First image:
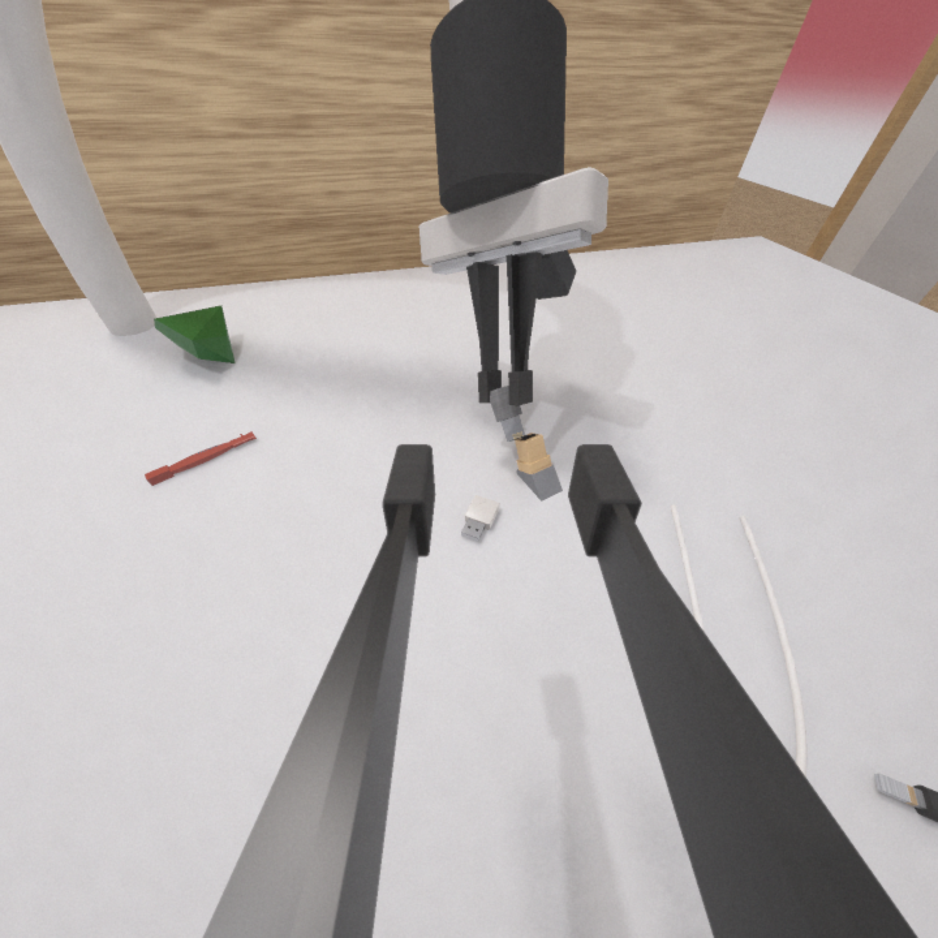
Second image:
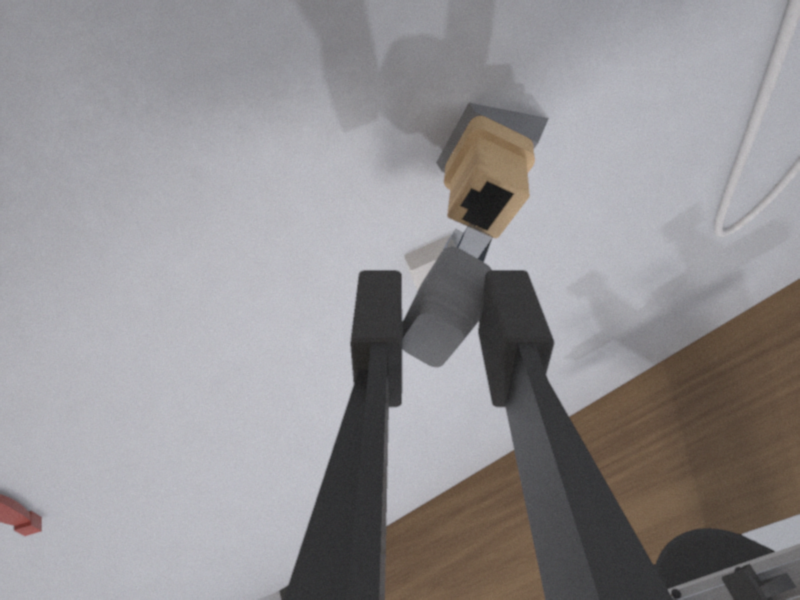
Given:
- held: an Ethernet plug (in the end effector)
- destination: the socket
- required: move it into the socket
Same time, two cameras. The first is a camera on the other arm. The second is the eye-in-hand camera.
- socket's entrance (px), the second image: [487, 206]
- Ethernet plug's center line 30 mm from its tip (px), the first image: [503, 397]
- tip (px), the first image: [516, 438]
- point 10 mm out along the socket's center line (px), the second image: [486, 232]
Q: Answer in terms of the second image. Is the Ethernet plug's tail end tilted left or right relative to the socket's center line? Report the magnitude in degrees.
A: left, 10°
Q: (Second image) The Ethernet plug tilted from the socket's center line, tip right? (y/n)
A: yes
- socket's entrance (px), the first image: [528, 437]
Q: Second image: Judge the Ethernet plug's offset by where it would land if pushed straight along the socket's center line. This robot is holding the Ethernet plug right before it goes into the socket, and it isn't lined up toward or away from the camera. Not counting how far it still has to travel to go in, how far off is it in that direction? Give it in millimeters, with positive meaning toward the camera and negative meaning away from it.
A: -10.0 mm
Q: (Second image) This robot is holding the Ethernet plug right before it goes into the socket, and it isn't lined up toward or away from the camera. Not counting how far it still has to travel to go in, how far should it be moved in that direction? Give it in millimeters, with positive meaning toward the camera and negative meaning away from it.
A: +10.0 mm
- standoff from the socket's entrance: 2.6 mm
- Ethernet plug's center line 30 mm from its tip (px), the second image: [439, 321]
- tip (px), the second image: [470, 245]
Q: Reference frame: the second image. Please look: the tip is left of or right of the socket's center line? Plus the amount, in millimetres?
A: left, 3.7 mm
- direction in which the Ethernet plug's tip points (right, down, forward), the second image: [0.32, -0.60, 0.73]
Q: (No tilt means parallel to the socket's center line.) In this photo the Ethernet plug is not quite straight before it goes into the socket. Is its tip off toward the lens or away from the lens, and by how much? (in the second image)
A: Away from the lens, 7°
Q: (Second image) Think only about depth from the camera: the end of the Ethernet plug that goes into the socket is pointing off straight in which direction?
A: Away from the camera
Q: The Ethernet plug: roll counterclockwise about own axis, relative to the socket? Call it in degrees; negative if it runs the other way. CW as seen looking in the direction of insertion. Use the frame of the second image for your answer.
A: 1
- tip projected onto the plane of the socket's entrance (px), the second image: [470, 239]
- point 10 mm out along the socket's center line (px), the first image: [525, 423]
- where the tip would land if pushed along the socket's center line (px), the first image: [517, 442]
